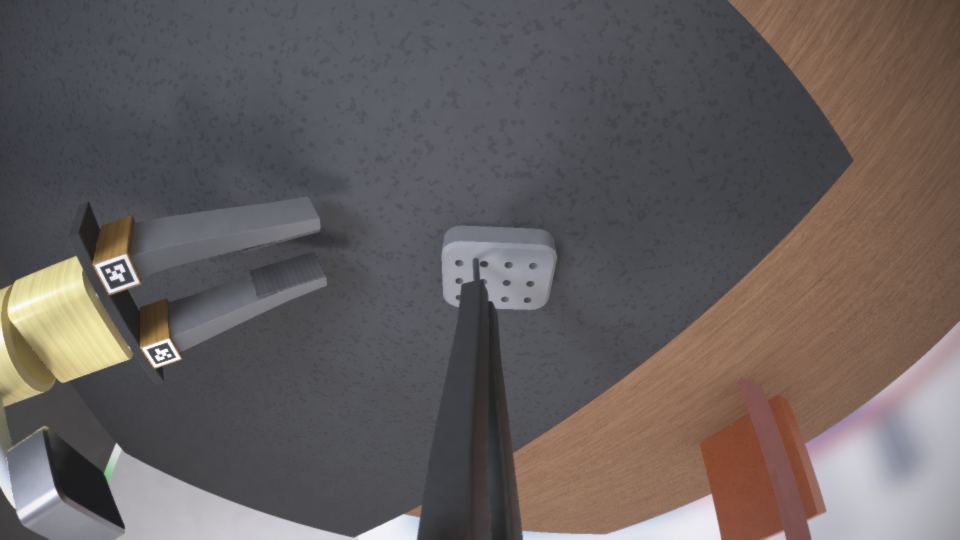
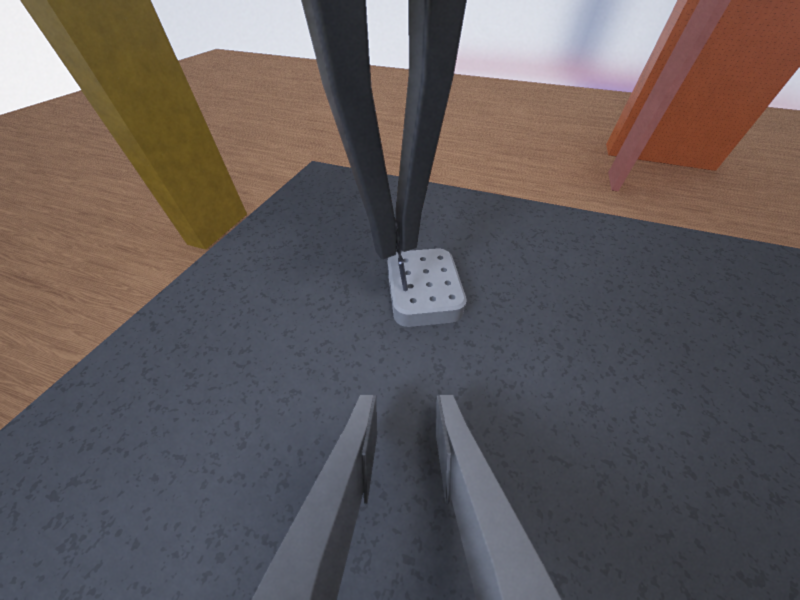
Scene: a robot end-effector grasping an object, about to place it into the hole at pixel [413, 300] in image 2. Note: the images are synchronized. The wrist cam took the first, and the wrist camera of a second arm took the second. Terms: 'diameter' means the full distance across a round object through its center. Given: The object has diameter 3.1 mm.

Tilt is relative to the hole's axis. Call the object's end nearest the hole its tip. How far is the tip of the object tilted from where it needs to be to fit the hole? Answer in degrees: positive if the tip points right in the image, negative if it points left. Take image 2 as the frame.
+8°

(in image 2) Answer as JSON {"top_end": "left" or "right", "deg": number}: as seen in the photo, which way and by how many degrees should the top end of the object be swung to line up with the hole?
{"top_end": "right", "deg": 8}

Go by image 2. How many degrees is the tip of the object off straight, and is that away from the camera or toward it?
2°, toward the camera

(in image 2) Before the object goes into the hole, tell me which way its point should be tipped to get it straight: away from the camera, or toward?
Away

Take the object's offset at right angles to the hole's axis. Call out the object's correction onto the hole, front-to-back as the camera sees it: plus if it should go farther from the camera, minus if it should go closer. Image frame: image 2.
-7.2 mm

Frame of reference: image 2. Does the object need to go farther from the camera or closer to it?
Closer to the camera, by 7.2 mm.

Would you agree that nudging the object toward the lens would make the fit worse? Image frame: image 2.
No

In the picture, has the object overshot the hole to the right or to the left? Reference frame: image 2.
It has overshot to the left.

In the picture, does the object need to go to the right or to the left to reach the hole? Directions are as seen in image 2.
It needs to go to the right.
